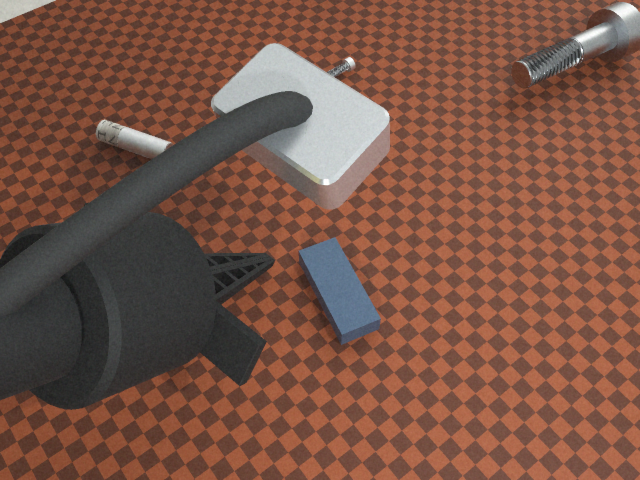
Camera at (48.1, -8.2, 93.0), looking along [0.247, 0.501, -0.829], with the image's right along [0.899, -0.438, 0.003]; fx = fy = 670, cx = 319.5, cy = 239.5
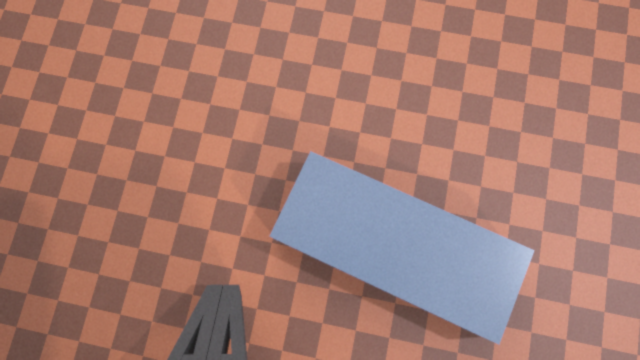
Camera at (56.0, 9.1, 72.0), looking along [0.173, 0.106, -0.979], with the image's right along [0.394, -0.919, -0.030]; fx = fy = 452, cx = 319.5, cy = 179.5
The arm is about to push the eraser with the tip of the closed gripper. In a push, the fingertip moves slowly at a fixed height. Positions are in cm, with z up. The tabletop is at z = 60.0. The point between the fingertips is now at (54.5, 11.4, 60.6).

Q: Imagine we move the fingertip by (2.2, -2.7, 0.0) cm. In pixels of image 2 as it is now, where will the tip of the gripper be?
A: (359, 249)

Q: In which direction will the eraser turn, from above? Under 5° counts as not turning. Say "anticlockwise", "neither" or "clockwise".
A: clockwise

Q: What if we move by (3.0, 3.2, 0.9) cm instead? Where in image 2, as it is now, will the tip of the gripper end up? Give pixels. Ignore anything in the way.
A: (152, 122)
